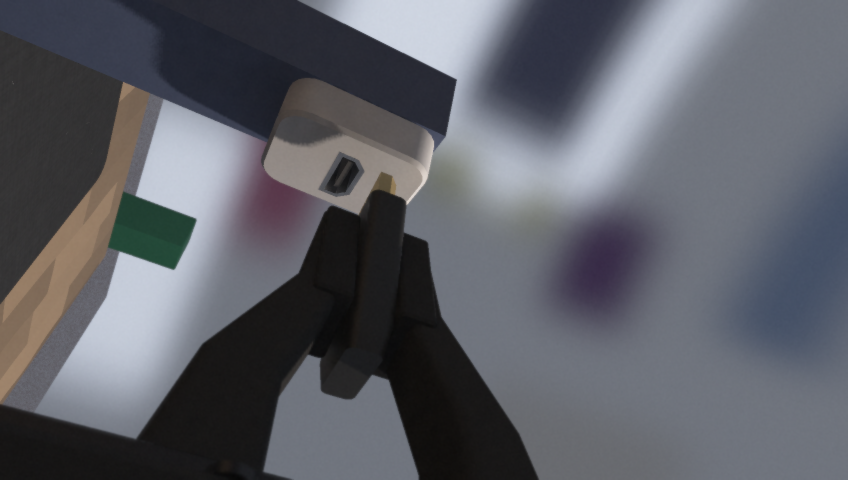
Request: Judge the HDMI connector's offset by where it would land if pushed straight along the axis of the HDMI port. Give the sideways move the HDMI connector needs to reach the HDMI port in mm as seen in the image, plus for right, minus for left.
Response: -9 mm
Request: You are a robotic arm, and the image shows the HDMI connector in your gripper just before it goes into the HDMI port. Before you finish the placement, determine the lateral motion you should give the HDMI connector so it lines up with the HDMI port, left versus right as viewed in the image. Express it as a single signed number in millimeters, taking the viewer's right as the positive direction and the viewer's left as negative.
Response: -9 mm
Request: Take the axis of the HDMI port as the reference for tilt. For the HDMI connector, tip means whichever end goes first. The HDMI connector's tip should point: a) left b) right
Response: b
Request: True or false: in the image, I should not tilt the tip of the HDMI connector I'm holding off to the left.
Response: True
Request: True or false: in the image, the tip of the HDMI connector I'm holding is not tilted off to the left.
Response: False
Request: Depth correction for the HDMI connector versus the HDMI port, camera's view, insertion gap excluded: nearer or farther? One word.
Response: farther
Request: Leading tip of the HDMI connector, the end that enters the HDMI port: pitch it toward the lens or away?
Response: Toward the lens
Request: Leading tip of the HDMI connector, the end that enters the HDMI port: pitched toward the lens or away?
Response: Away
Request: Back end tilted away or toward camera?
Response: toward
